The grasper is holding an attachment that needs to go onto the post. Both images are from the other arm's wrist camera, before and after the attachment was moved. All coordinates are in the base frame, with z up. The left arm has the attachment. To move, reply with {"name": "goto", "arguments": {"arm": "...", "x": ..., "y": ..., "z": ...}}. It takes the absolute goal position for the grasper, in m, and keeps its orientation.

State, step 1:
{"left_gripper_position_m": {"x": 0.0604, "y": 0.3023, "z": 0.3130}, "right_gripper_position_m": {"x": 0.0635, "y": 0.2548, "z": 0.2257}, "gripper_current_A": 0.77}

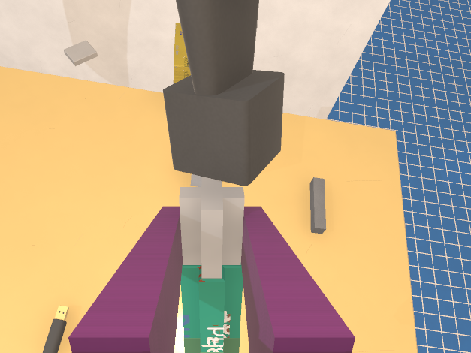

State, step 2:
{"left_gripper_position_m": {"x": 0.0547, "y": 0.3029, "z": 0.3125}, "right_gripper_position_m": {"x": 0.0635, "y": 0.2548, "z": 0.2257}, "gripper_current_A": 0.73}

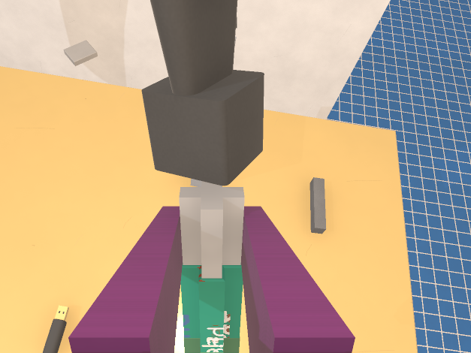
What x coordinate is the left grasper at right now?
0.0547

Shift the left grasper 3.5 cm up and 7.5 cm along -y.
{"name": "goto", "arguments": {"arm": "left", "x": 0.0547, "y": 0.2279, "z": 0.3475}}
